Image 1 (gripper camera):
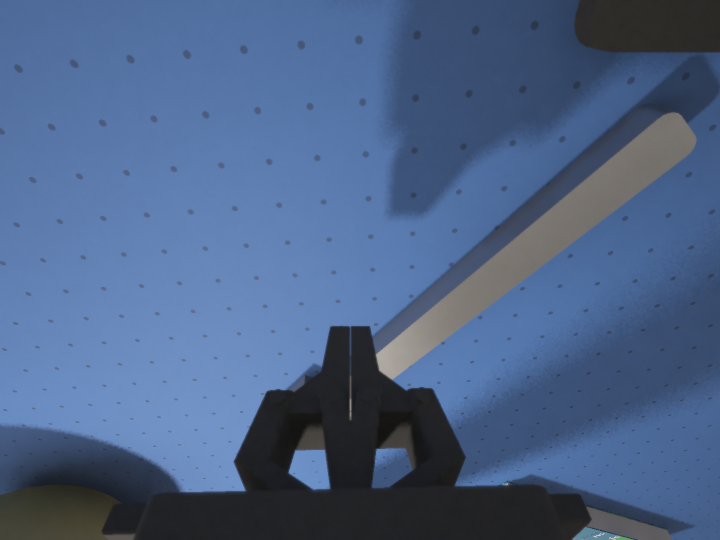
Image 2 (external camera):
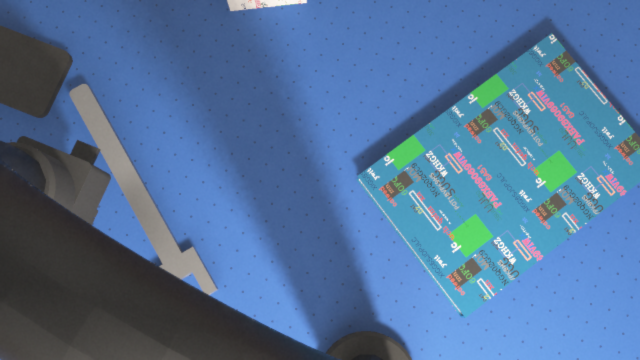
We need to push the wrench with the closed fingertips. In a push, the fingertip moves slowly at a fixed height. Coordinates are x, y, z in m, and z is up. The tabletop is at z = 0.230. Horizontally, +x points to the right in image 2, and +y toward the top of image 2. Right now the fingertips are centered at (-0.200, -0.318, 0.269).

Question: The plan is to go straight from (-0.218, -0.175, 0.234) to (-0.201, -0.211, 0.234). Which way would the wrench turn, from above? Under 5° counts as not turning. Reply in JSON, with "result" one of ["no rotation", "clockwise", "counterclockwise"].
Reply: {"result": "no rotation"}
